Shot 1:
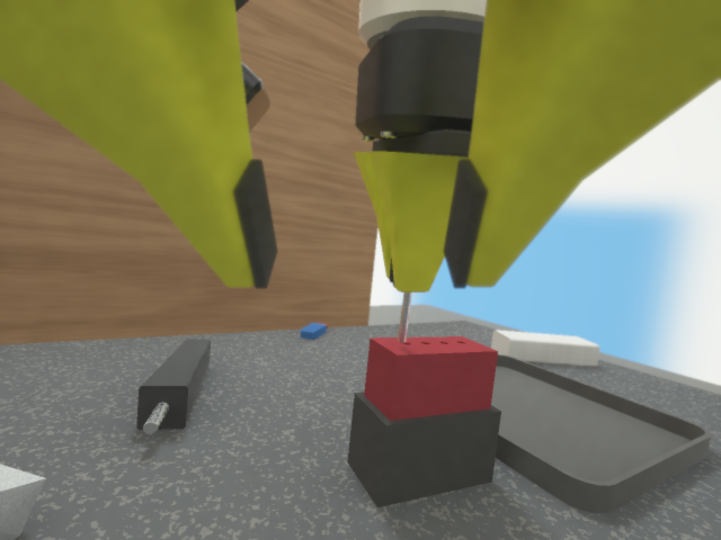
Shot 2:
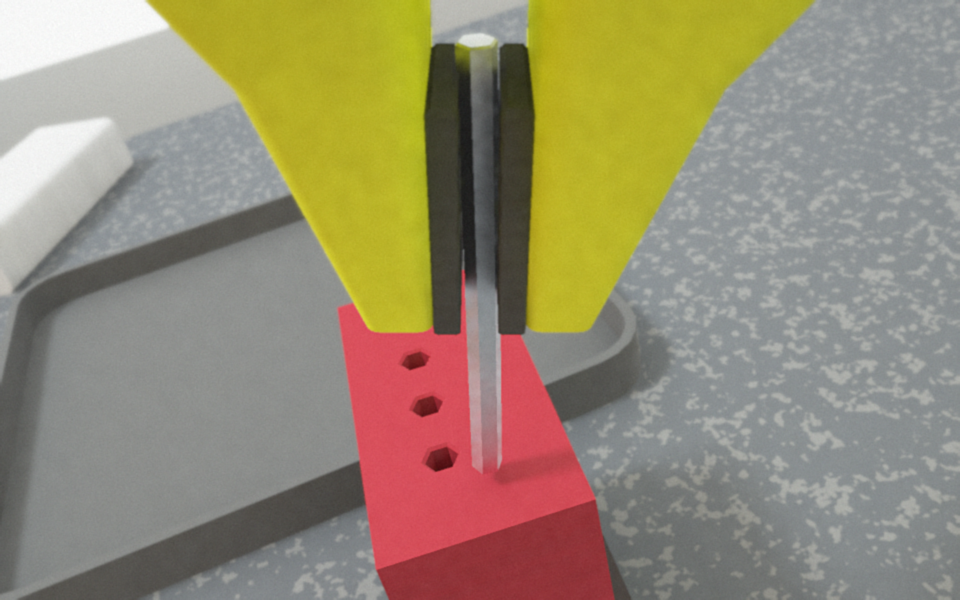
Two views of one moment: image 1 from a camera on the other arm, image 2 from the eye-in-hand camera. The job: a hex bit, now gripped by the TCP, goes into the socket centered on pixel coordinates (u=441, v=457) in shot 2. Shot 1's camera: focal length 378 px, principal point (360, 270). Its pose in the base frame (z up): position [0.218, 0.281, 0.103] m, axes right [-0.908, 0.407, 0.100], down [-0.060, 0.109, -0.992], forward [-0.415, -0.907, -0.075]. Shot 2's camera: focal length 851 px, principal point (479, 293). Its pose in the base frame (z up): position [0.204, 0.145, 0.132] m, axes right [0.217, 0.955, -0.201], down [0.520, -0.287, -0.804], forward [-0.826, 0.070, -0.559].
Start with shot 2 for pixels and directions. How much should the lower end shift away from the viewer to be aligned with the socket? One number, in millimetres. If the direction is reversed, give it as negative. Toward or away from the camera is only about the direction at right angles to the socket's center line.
5.7
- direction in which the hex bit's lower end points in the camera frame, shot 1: [-0.09, 0.96, 0.26]
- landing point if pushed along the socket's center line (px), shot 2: (490, 478)
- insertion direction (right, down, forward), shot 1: [-0.10, 0.99, 0.07]

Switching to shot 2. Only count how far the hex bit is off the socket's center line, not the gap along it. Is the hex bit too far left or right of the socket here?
right
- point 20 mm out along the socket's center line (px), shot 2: (398, 326)

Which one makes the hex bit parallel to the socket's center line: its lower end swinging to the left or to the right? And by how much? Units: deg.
9.5° right
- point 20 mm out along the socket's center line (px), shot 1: (411, 298)
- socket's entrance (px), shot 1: (406, 343)

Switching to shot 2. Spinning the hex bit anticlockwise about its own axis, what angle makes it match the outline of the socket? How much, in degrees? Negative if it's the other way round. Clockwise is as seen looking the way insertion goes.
-0.8
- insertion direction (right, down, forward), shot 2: [0.20, 0.80, 0.56]
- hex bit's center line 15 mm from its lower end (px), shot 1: (405, 308)
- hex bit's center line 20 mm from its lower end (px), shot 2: (483, 327)
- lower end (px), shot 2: (487, 464)
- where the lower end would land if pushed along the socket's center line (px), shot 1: (401, 347)

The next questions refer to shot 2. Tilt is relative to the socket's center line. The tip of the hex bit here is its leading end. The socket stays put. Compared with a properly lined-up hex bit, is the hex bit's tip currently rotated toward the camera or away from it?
The tip is rotated 4.8° away from the camera.

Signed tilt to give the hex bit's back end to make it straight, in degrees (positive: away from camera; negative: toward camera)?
+4.8°
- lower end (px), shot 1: (401, 341)
